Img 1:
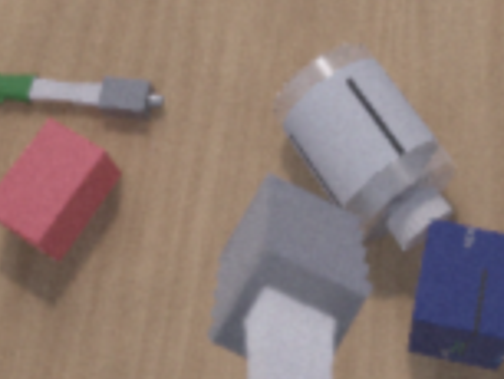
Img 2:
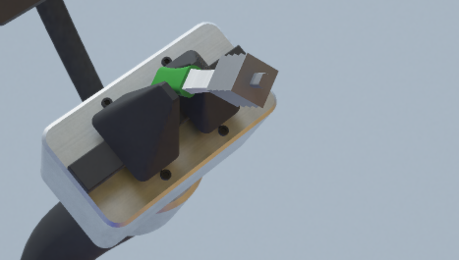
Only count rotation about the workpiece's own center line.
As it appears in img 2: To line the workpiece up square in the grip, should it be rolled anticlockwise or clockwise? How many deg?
31° clockwise
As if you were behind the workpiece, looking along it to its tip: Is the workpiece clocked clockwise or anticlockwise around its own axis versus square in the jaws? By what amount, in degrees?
31° clockwise
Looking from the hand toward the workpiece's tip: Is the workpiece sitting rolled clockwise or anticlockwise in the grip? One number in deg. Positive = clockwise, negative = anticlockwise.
+31
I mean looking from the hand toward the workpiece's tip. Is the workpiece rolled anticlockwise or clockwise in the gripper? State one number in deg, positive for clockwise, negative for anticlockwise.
+31
